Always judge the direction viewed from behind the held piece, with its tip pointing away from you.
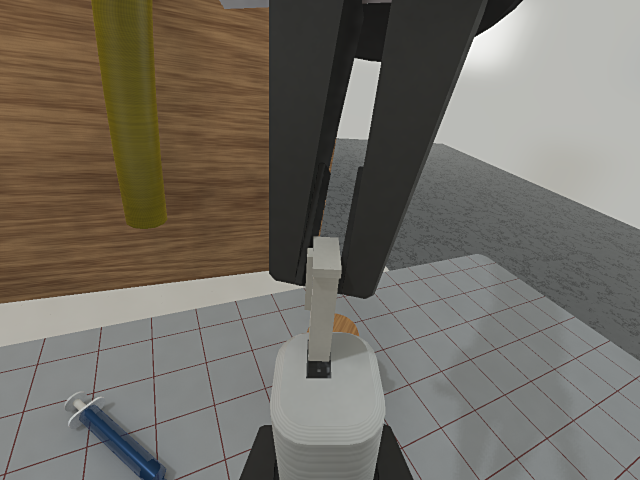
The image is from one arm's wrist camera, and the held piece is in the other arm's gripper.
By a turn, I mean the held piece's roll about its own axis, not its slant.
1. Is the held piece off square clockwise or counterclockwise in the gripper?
counterclockwise
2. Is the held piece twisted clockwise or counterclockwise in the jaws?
counterclockwise
